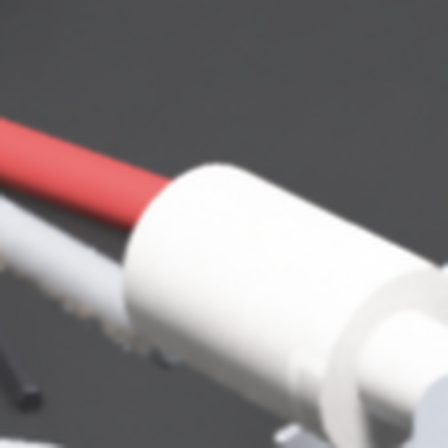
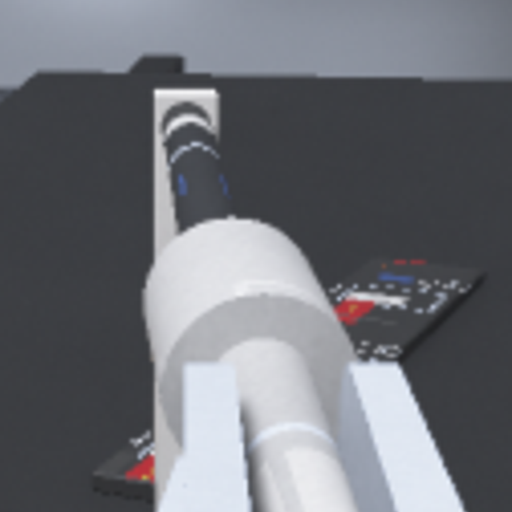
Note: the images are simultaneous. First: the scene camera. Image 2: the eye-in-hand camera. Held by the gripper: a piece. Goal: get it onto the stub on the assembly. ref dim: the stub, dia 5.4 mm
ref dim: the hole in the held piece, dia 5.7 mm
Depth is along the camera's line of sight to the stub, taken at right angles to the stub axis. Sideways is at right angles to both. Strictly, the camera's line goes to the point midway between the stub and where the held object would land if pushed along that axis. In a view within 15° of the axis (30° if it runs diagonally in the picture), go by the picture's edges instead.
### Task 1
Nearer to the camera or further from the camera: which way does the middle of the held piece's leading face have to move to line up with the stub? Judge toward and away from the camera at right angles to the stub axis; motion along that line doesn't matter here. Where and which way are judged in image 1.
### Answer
Further

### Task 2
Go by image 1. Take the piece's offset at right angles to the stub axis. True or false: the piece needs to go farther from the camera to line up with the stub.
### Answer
True

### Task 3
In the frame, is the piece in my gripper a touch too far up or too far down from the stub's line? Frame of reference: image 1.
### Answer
up

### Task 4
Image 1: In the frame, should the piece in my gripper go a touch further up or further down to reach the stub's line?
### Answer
down
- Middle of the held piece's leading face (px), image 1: [193, 256]
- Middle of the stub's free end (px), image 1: [180, 340]
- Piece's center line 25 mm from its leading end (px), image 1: [423, 378]
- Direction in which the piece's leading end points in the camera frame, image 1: [-0.64, -0.34, 0.69]
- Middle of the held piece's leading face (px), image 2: [229, 301]
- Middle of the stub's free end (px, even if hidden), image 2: [242, 383]
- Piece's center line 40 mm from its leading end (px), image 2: [295, 485]
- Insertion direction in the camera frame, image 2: [-0.04, -0.29, 0.96]
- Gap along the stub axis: 2.4 mm
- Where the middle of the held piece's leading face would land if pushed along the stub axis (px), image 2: [228, 293]
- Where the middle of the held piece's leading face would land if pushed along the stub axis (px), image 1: [174, 245]

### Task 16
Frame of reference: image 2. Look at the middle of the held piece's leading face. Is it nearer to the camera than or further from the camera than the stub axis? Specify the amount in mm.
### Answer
Nearer, 8.5 mm
